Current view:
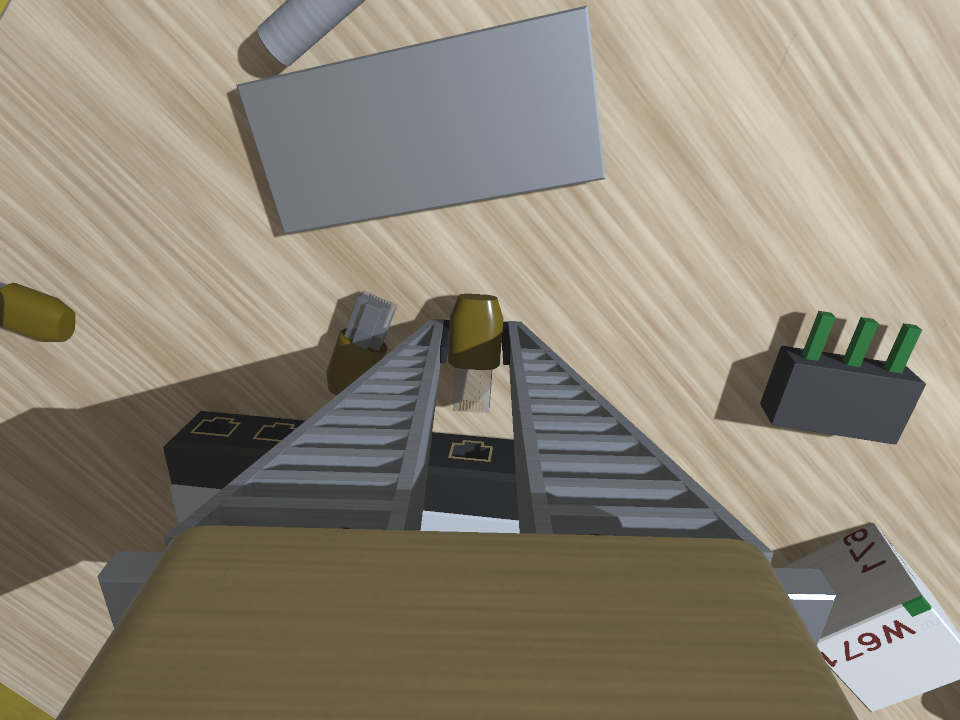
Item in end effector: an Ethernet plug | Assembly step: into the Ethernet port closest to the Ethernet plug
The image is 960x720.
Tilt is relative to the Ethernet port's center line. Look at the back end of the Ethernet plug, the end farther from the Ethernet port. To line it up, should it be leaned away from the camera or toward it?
Toward it

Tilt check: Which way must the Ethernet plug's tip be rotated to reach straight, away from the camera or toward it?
The tip must be rotated 7° away from the camera.

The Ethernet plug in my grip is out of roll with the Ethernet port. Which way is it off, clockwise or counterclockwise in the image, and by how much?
Counterclockwise, by 7°.

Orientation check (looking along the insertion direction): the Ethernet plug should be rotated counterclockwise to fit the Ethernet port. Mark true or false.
False

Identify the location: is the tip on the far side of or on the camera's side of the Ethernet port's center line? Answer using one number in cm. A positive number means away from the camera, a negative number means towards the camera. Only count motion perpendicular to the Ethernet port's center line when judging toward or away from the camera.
-0.06

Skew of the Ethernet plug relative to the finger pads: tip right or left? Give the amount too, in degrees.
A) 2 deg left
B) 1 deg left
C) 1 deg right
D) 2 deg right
A

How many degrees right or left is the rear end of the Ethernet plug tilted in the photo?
2° right.
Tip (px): [471, 408]
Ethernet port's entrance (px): [470, 452]
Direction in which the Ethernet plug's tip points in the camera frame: [-0.06, 0.95, 0.32]
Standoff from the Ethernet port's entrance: 1.73 cm
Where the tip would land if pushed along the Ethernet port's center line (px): [469, 453]
